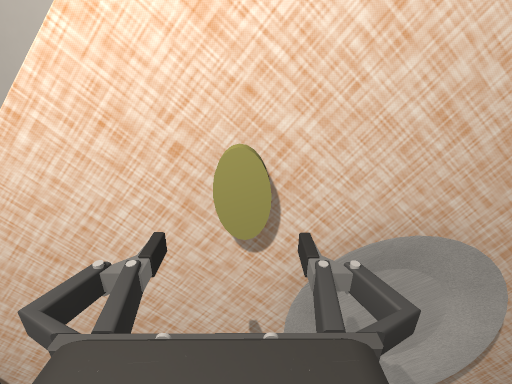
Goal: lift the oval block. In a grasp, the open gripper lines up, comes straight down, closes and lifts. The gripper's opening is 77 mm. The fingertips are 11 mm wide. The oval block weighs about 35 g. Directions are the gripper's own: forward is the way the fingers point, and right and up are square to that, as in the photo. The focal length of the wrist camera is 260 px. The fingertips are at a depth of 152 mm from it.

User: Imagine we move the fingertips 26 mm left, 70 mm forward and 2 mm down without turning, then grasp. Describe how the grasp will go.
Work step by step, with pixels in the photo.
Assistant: Open fingertips: (160, 195) and (253, 196)
Their height above the table: 7 mm
Way in: a finger hits the oval block at (254, 191).
Answer: A finger hits the oval block on the way in.
